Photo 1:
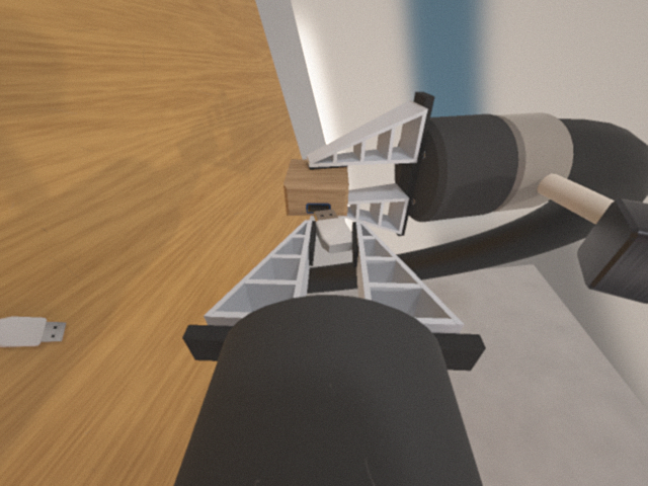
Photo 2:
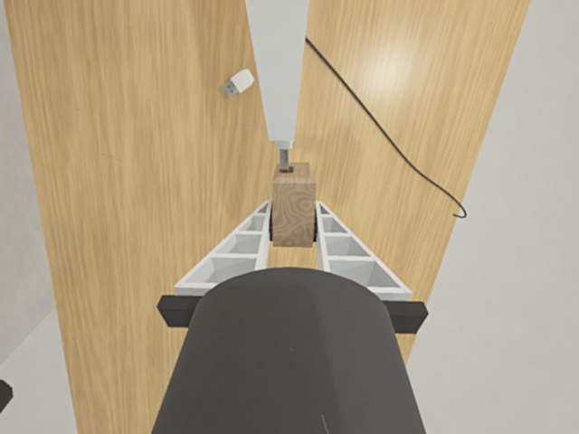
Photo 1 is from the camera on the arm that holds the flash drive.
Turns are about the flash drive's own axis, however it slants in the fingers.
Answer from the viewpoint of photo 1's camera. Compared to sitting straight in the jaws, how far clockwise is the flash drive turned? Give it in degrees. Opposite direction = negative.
1

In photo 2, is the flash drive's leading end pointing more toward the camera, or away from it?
Away
